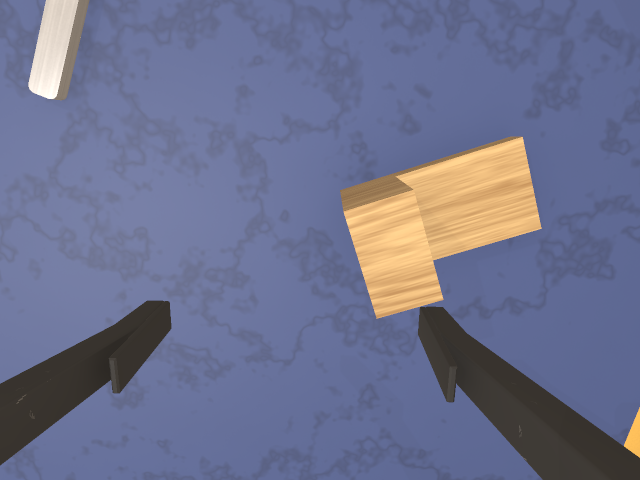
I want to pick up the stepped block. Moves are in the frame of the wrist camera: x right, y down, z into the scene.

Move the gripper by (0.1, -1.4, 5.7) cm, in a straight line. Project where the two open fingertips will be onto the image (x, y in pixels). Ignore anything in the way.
(218, 259) and (392, 263)

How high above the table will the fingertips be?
2.8 cm

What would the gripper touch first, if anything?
The stepped block

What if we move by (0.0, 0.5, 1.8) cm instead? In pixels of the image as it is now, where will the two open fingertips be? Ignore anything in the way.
(188, 321) and (406, 326)

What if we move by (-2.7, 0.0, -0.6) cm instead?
(70, 318) and (329, 324)

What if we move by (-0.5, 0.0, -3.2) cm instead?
(103, 338) and (428, 346)

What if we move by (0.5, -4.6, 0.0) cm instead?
(186, 164) and (434, 168)
